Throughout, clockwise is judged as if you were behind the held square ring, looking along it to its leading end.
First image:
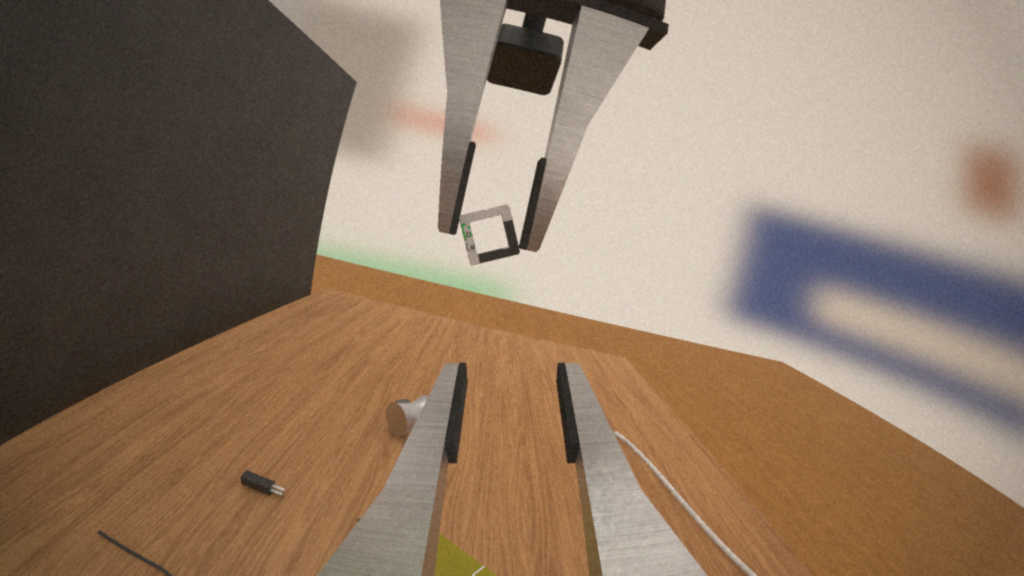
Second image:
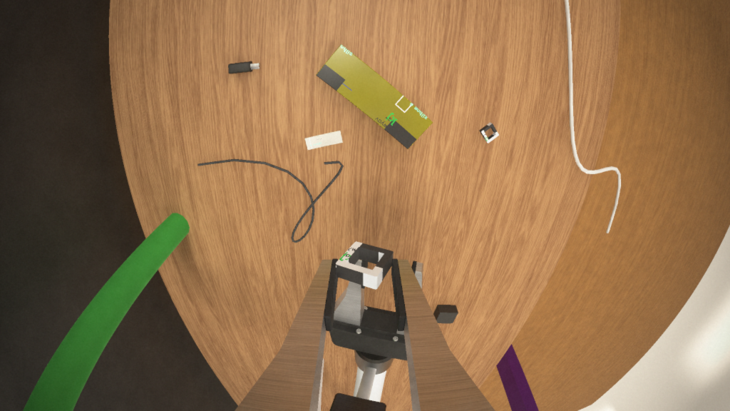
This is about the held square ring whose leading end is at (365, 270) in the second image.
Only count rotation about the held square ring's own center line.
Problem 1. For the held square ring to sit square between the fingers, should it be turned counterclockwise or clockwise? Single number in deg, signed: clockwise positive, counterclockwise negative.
-25
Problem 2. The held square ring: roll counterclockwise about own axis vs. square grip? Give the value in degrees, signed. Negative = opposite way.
-25
